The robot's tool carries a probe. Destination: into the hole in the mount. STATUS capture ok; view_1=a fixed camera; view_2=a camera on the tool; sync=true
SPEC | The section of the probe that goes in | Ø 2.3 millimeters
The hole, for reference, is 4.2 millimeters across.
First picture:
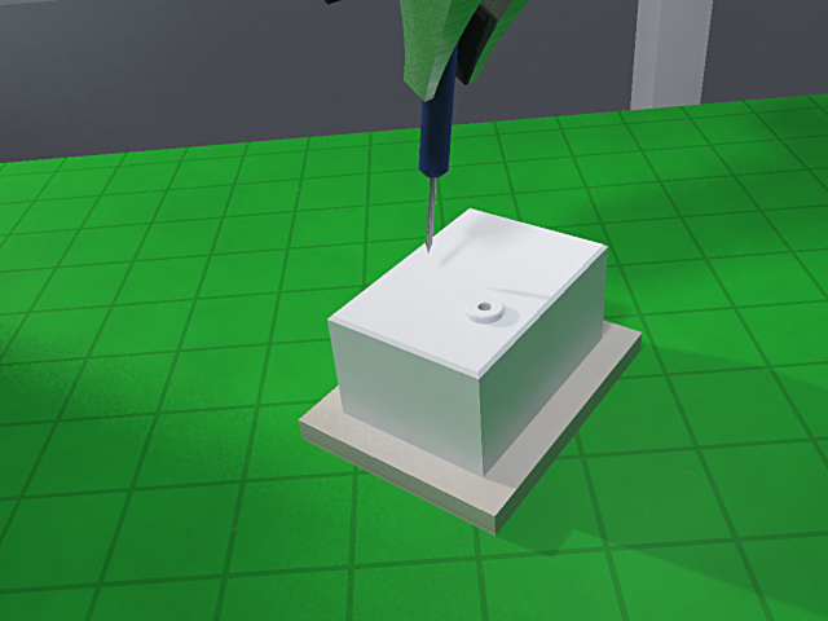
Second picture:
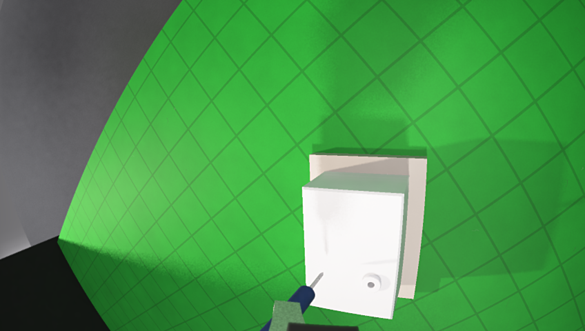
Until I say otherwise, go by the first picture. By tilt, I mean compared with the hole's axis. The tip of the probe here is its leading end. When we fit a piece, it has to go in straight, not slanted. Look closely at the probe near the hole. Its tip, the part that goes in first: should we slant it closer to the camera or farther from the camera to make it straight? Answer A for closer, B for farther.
B

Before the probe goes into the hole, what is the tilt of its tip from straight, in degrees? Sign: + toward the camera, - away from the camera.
+5°

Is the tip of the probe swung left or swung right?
It's swung left.

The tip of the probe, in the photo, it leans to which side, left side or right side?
left

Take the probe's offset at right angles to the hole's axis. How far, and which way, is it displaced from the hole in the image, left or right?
16.9 mm left

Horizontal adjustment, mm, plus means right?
16.9 mm

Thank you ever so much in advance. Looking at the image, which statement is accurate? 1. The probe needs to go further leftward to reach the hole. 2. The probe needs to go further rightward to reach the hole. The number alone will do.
2

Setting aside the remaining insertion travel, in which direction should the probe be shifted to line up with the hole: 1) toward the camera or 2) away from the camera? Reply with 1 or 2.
1

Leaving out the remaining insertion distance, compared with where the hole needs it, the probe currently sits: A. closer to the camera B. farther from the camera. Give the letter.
B

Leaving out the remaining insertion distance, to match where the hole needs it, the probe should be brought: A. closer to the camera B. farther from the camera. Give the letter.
A
